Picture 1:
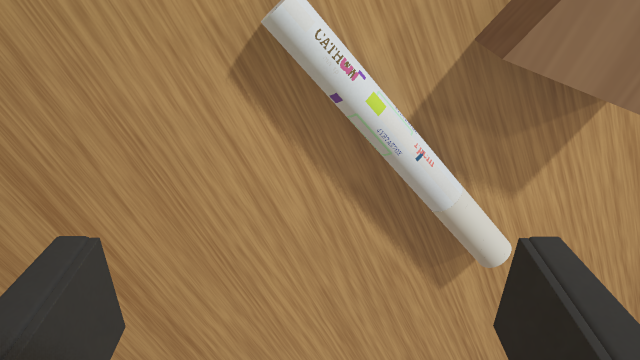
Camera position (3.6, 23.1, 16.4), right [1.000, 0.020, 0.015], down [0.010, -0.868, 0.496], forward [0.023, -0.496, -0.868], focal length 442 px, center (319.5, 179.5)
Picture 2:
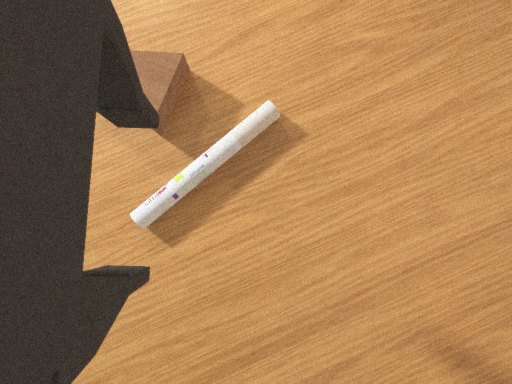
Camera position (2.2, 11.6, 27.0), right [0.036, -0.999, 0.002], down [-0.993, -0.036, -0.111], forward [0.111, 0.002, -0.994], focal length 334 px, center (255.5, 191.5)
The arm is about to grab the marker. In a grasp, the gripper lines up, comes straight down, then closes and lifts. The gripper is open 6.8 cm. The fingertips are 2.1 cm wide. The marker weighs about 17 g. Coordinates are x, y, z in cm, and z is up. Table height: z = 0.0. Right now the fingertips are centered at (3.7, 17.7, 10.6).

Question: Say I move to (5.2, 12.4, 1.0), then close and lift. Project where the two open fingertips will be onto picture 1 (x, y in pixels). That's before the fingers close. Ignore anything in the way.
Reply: (266, 219) and (426, 219)

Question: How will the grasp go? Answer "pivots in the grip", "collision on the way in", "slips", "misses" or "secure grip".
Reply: collision on the way in
